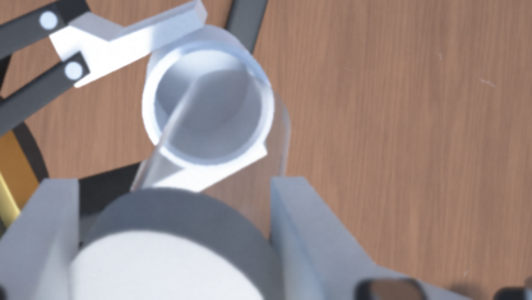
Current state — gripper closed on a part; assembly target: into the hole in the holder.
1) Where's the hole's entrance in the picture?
[208, 106]
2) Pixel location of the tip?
[233, 120]
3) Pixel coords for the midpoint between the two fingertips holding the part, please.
[174, 250]
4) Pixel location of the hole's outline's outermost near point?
[189, 54]
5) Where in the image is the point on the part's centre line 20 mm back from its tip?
[216, 171]
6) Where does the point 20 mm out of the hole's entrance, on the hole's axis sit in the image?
[216, 132]
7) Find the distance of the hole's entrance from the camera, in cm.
14.3 cm
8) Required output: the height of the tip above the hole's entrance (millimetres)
9.8
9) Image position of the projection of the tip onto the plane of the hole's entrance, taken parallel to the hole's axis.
[228, 108]
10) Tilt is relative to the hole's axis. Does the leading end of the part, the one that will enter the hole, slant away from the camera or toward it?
toward
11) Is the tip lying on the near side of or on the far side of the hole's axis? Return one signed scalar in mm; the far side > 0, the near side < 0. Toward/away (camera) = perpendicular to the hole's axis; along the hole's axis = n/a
2.2
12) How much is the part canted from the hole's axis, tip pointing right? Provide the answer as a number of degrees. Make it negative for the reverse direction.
20.0
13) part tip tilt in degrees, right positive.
20.0
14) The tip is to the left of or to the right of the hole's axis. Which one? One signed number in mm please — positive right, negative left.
4.5
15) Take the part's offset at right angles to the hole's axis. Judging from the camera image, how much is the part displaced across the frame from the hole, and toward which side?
4.5 mm toward the right
